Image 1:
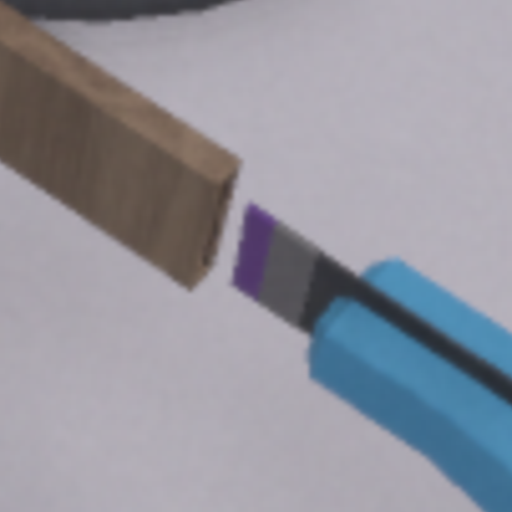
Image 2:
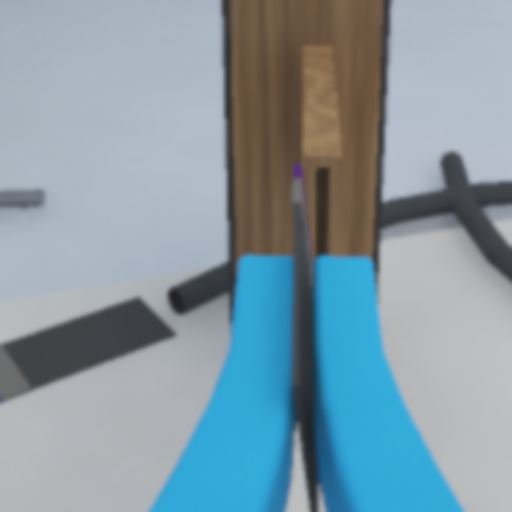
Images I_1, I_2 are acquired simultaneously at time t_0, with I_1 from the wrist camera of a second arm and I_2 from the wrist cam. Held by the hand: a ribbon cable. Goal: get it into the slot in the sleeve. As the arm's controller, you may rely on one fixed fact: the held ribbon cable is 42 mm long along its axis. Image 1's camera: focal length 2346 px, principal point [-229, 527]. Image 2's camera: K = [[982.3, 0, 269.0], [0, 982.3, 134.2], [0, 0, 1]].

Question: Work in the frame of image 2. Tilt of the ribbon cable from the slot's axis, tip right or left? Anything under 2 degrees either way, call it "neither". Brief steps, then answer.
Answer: Tip at [305, 226]
30 mm back along its center line: [306, 377]
If it were straight, that would be at [306, 376]
The difference has a component of 0.2 px left
At about 10.23 px/mm, that's 0.2 / 10.23 = 0.0 mm
Its tail end leans asin(0.0 / 30) = 0° that way
Answer: neither
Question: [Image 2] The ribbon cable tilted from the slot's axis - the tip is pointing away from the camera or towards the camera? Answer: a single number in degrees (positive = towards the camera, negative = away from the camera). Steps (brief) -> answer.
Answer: If it were straight, the ribbon cable would be seen about 29° from end-on
It's seen about 29° from end-on
Its tail end leans 29 - 29 = 0°
Answer: 0
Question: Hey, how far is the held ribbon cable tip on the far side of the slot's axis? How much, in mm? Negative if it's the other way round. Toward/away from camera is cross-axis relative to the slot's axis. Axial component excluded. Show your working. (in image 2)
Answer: Image 2: tip at [305, 226], slot at [321, 230]
Image 1: tip at [240, 244], slot at [215, 227]
Let g be the gap along the axis, d the offset away from image 2's camera, and s the offset to the right in image 2
s ≈ -2.1 mm
In image 2 it looks -0.6 mm out along the axis: 0.49 g + 0.87 d + 0.01 s = -0.6
In image 1 it looks 3.5 mm out along the axis: 0.97 g + 0.21 d + 0.14 s = 3.5
Solving: g = 4.6 mm, d = -3.3 mm
Answer: -3.3
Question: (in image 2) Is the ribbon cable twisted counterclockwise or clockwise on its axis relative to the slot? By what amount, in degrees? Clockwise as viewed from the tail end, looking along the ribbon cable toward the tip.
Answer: Counterclockwise, 7 degrees
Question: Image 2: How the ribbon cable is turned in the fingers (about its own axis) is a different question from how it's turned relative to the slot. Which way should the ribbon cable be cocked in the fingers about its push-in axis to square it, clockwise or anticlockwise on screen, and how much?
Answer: clockwise, 7°
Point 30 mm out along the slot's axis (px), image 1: [423, 367]
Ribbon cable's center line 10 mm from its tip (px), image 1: [309, 291]
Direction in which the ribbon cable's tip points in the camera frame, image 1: [-0.75, -0.58, 0.33]
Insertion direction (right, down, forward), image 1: [-0.75, -0.58, 0.33]
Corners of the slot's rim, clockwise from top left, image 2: [316, 167], [329, 168], [326, 290], [314, 290]
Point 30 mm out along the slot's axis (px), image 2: [327, 373]
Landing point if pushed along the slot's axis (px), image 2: [305, 209]
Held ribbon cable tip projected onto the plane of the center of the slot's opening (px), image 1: [208, 223]
